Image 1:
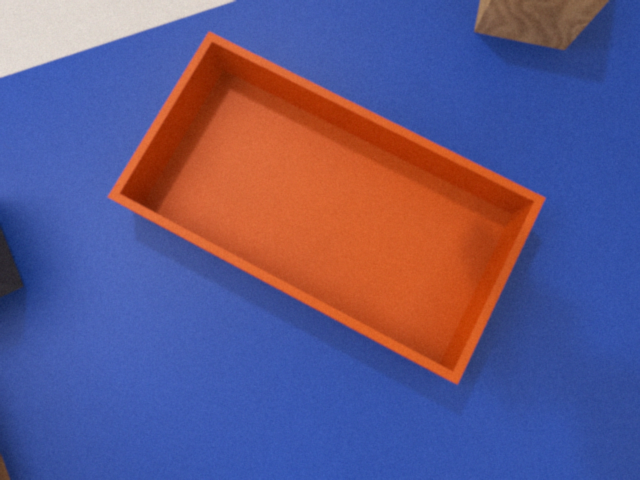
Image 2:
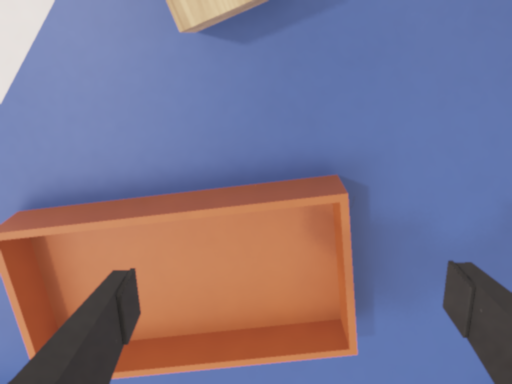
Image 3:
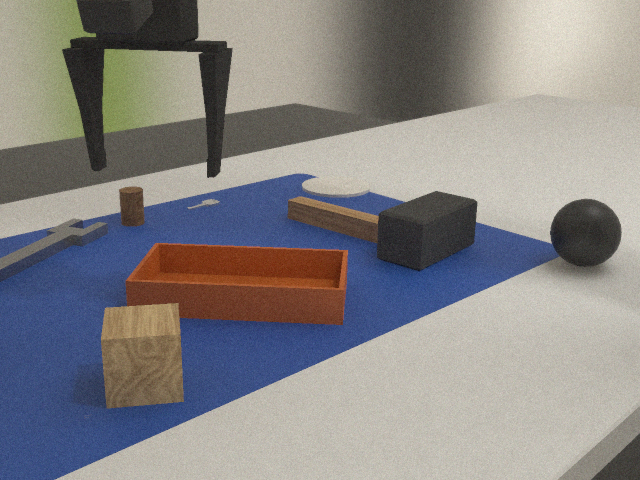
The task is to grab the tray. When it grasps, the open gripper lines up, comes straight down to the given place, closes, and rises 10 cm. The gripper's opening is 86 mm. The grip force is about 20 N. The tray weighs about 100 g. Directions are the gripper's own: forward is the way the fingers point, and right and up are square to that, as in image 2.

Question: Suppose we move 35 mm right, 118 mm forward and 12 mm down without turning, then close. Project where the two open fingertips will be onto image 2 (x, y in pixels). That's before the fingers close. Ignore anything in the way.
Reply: (260, 191) and (422, 187)

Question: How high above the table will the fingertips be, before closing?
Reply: 9 mm

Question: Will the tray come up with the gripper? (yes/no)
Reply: no
